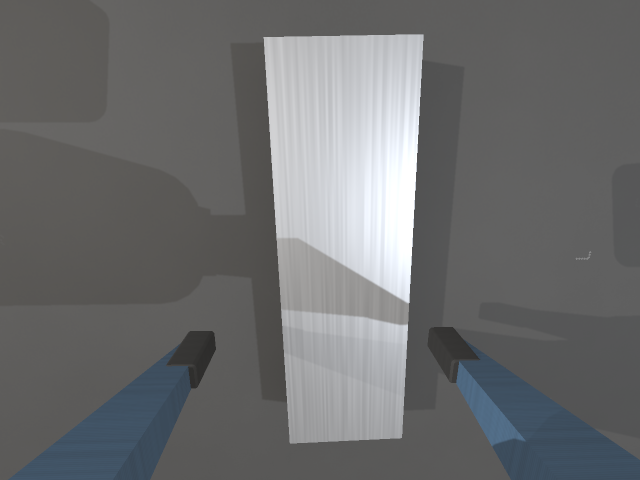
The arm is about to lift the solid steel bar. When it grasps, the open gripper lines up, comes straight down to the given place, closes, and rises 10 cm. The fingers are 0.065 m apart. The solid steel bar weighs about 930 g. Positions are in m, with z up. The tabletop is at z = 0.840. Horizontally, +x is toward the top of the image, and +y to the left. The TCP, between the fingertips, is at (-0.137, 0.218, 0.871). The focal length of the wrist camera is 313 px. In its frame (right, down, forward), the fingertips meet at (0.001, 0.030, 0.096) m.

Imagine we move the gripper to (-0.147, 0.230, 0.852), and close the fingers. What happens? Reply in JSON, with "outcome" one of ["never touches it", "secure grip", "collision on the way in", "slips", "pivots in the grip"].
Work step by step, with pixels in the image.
Open fingertips: (198, 336) and (374, 333)
Their height above the table: 0.012 m
Way in: a finger hits the solid steel bar at (381, 352).
Answer: {"outcome": "collision on the way in"}

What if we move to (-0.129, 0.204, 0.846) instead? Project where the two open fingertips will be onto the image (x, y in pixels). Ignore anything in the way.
(270, 283) and (441, 281)

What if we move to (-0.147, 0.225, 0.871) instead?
(194, 367) and (402, 363)
